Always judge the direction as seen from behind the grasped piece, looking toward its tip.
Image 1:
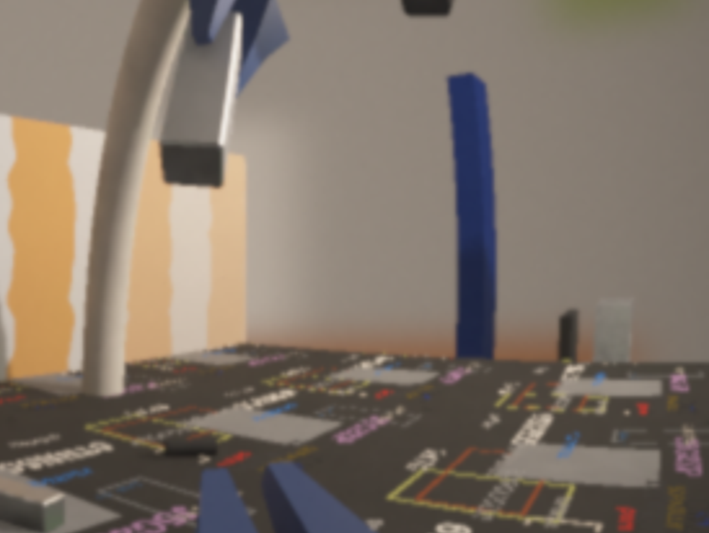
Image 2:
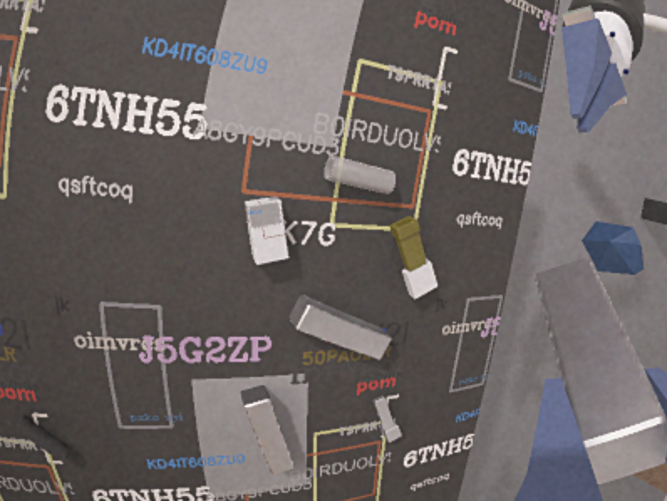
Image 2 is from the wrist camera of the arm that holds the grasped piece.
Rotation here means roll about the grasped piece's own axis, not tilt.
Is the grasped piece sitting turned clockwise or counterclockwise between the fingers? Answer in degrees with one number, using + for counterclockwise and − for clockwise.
17
